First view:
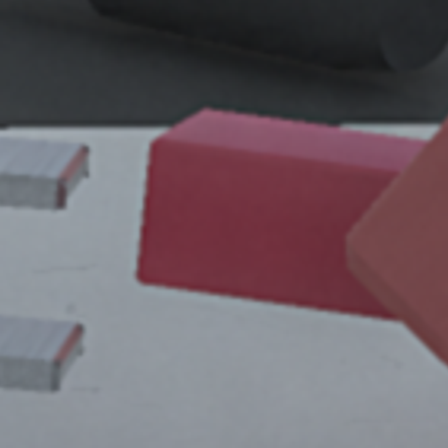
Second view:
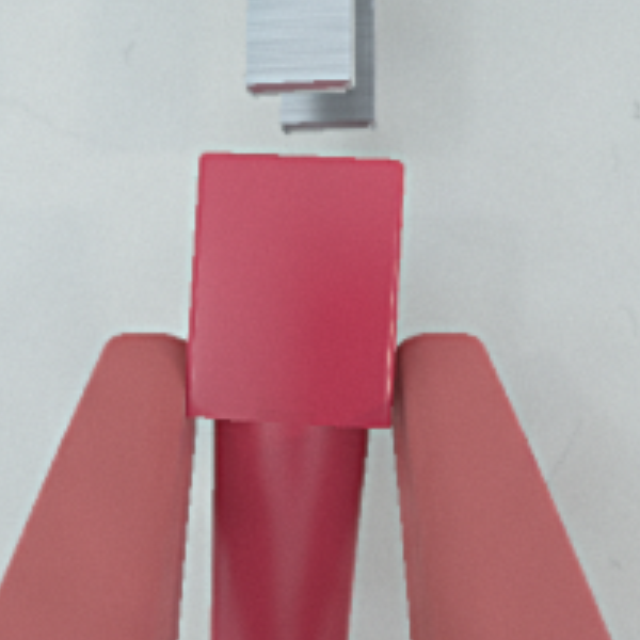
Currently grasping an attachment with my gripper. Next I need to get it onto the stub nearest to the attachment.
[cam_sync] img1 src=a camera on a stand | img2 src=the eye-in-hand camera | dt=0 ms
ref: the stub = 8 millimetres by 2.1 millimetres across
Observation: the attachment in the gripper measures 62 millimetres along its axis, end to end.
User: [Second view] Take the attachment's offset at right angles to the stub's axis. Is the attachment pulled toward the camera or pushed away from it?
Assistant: pushed
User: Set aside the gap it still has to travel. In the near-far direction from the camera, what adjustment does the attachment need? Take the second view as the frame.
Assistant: Move it nearer the camera.
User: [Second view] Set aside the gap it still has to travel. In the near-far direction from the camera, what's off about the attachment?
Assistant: It's too far from the camera.
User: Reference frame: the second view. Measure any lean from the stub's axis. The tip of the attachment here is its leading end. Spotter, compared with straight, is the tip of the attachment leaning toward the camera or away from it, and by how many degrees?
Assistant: Toward the camera, 3°
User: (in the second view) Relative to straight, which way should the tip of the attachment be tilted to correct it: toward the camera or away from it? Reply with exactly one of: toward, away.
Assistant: away
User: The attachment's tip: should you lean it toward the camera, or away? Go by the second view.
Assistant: away
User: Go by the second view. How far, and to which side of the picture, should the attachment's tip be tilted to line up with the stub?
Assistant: 3° to the left
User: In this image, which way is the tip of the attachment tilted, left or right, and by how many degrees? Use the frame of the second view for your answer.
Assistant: Right, 3 degrees
